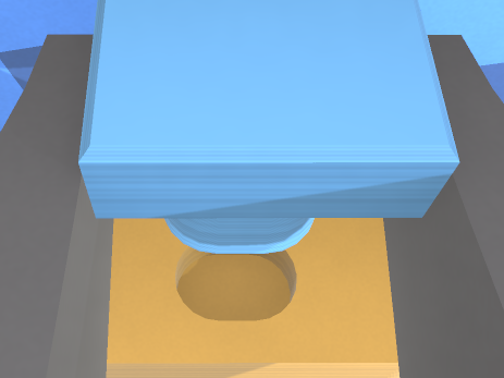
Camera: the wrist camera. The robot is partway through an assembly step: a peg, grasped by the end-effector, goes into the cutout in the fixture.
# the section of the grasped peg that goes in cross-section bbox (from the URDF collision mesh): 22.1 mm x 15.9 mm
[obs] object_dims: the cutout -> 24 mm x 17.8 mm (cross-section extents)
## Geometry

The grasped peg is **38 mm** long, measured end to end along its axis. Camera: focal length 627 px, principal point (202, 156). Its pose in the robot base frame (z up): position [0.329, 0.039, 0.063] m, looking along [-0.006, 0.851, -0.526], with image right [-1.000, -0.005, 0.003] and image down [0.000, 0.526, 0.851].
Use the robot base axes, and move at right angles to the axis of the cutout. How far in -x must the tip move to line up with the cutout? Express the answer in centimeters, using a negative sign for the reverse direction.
0.16

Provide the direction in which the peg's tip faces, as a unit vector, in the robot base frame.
[0.00, 1.00, 0.00]

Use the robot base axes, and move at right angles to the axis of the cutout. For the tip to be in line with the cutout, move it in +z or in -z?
-z

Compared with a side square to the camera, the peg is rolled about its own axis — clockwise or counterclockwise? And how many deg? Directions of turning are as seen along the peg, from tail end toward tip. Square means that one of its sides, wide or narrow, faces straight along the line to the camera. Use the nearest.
8 deg counterclockwise

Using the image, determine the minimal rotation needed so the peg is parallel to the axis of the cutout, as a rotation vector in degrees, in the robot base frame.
[0, 0, 0]

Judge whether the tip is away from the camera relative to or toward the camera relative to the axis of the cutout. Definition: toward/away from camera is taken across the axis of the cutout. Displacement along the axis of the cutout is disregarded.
Toward

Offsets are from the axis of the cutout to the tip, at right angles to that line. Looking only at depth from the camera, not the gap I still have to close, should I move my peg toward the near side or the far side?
Toward the far side.
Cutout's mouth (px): (235, 276)
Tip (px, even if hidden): (238, 204)
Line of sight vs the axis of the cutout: 21 deg
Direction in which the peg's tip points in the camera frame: [0.00, 0.53, 0.85]
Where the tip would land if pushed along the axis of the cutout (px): (228, 291)
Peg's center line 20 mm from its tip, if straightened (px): (247, 125)
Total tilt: 0 deg
